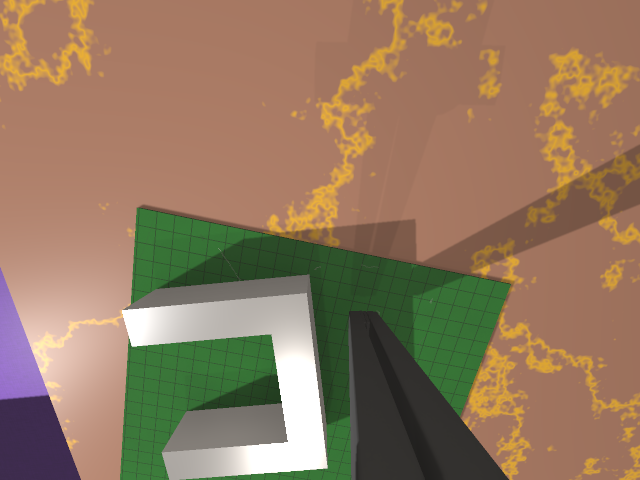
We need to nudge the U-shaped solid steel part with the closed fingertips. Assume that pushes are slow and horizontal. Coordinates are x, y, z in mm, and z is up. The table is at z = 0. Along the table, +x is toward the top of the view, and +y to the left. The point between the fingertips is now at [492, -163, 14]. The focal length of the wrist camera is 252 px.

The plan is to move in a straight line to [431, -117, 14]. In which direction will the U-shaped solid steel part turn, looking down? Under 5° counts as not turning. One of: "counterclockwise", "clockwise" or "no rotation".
clockwise

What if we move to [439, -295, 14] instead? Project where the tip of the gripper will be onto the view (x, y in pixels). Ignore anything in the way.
[551, 390]
